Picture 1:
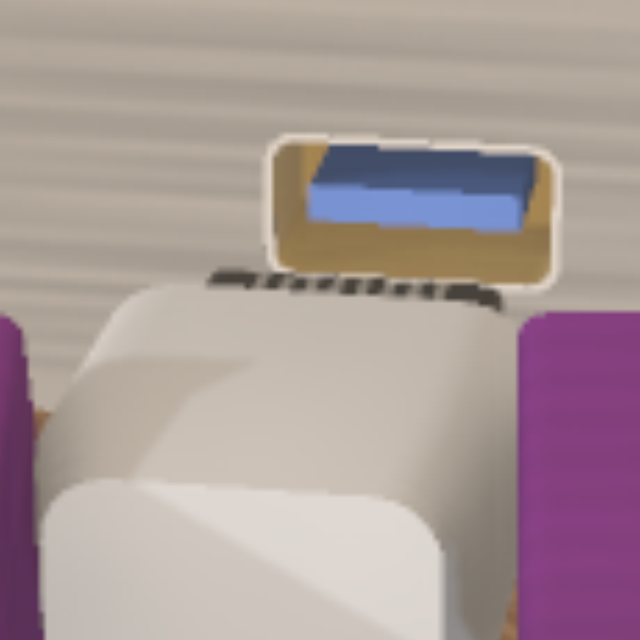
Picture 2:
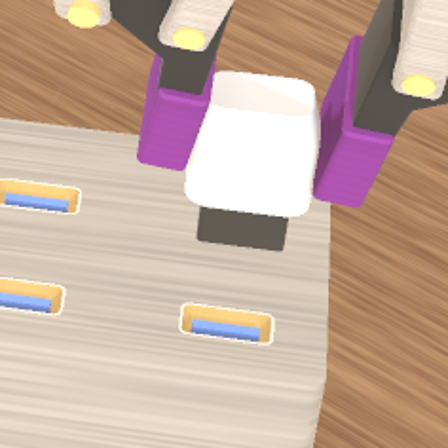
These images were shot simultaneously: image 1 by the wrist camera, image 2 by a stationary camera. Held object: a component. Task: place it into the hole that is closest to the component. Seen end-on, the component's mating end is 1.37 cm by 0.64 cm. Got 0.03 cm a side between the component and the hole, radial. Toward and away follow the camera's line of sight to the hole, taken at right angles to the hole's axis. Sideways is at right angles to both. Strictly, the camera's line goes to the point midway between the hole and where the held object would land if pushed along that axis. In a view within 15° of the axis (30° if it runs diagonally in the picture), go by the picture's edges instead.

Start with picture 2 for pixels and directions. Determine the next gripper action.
It's lined up and straight, so guide it straight in.
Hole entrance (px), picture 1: (412, 213)
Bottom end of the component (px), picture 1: (355, 340)
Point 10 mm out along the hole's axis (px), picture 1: (383, 281)
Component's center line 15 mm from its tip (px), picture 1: (299, 471)
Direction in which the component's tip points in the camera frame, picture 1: [0.12, -0.40, 0.91]
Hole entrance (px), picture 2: (226, 323)
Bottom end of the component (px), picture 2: (240, 234)
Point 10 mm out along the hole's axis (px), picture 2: (234, 277)
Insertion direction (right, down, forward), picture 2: [-0.01, 0.81, 0.59]
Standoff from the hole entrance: 18.6 mm
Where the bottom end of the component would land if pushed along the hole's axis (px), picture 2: (226, 322)
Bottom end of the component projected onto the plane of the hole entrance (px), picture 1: (411, 209)
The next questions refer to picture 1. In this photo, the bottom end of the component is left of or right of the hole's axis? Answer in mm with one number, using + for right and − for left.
-0.1
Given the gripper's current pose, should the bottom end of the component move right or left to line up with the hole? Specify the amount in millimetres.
0.1 mm right
